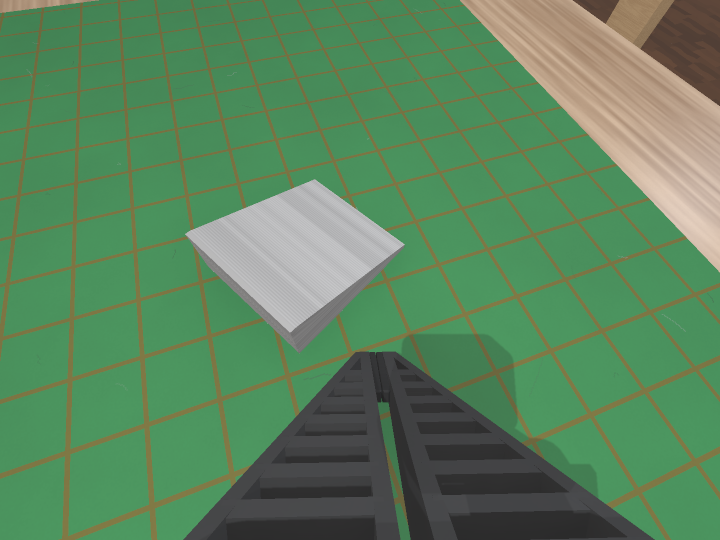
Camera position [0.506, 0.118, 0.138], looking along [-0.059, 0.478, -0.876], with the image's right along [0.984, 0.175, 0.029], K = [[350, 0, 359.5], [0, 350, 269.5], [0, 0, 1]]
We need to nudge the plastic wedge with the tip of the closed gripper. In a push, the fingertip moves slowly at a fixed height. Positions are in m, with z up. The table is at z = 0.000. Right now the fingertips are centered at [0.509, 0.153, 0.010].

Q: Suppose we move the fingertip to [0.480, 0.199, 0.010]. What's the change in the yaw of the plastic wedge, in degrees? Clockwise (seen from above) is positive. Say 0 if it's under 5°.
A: -19

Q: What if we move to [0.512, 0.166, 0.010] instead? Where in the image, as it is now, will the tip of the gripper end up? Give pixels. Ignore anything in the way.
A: [388, 325]

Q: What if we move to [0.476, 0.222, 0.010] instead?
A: [329, 200]

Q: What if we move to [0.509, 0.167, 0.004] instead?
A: [379, 326]
